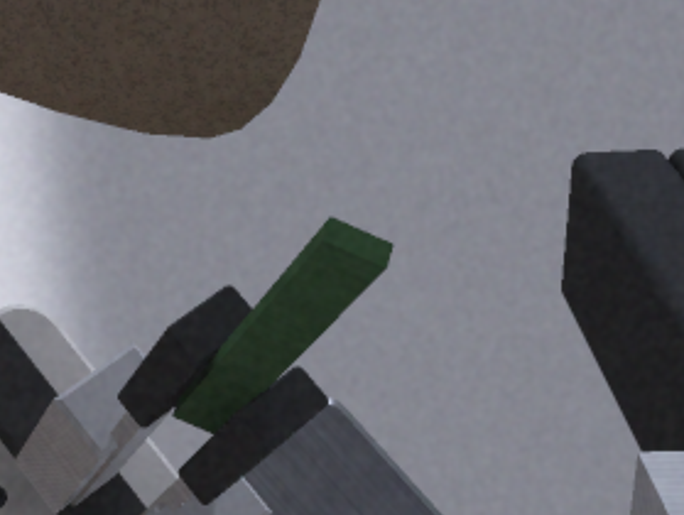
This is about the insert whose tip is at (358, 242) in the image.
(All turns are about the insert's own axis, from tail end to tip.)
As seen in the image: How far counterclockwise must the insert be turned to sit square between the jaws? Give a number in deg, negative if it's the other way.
-30.3

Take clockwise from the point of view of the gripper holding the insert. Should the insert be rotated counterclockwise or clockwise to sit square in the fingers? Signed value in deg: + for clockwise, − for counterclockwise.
-30.3

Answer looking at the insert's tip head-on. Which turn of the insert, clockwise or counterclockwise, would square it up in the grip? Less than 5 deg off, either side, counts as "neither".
clockwise
